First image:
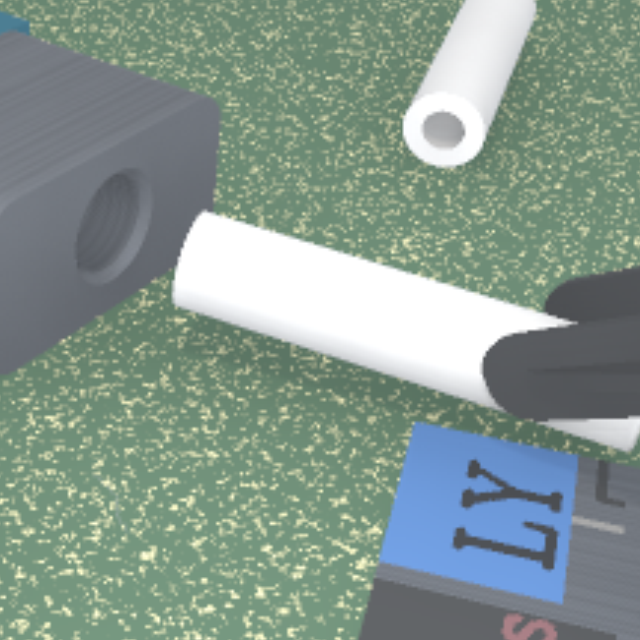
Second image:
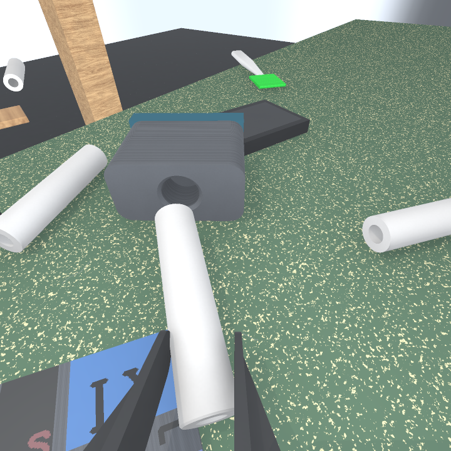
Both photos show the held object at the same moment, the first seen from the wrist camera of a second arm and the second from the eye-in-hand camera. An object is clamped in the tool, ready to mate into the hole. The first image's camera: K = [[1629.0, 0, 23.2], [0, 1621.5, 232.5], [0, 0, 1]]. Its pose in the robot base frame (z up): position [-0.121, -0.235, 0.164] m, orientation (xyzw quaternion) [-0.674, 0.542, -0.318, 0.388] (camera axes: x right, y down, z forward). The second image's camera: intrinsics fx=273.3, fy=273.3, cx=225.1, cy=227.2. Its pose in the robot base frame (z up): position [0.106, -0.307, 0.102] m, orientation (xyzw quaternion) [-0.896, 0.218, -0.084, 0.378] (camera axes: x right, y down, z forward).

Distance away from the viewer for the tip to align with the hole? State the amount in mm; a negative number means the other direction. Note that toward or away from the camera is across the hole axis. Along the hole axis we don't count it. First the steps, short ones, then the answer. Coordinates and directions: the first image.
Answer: The first image: tip at [191, 258], hole at [114, 226]
The second image: tip at [174, 217], hole at [179, 194]
Let g be the gap along the axis, d the offset away from the first image's camera, and s the offset downward in the first image
s ≈ 0.1 mm
In the first image it looks 14.5 mm out along the axis: 0.85 g + 0.52 d = 14.5
In the second image it looks 0.0 mm across the axis (right is positive): 0.95 d - 0.3 s = 0.0
Solving: g = 17.0 mm, d = 0.0 mm
Answer: 0.0
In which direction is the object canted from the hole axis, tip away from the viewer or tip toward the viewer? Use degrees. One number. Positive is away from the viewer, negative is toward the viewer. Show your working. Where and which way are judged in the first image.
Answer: If it were straight, the object would be seen about 61° from end-on
It's seen about 77° from end-on
Its tail end leans 77 - 61 = 16° away from the viewer, so its tip points toward the viewer
Answer: -16
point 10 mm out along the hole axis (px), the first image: [159, 245]
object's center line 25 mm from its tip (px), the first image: [327, 301]
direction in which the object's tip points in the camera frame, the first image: [-0.90, -0.29, 0.32]
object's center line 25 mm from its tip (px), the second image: [182, 262]
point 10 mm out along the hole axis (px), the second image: [176, 207]
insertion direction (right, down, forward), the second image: [0.03, -0.70, 0.71]
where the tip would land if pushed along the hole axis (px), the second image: [179, 195]
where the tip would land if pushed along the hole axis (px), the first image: [114, 227]
